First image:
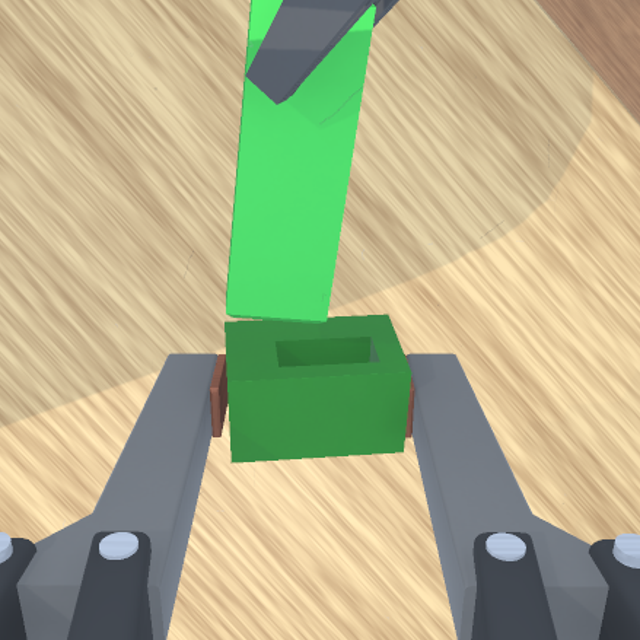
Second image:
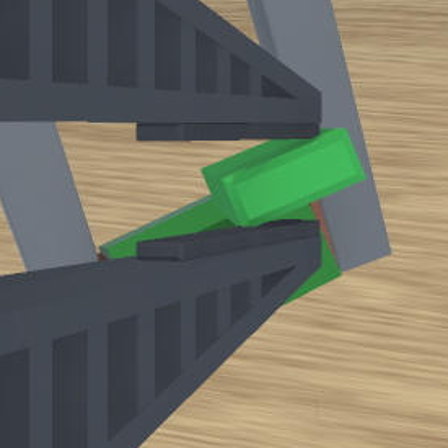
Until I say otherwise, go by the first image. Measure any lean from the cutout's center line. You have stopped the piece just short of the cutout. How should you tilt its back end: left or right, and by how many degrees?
Left, 6.5°

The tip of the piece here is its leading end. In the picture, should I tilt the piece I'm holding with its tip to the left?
No

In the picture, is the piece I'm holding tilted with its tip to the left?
Yes

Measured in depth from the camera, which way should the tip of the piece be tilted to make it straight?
Away from the camera

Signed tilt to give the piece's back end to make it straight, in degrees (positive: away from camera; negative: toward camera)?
-1.9°

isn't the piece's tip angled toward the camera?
yes

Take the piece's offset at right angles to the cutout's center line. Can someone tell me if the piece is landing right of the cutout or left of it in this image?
It's landing left of it.

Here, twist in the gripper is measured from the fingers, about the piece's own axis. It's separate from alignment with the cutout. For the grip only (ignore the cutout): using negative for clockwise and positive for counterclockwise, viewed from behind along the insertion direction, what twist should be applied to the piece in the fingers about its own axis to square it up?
-22.6°

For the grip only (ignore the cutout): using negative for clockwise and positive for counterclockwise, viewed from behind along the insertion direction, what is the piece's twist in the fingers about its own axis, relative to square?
22.6°

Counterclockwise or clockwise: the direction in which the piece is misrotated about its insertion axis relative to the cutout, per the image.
clockwise

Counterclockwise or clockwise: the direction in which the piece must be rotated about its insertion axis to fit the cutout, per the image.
counterclockwise

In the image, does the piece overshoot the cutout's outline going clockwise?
Yes.

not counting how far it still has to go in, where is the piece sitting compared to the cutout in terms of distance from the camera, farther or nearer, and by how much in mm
nearer, 10.6 mm

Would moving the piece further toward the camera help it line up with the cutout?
No
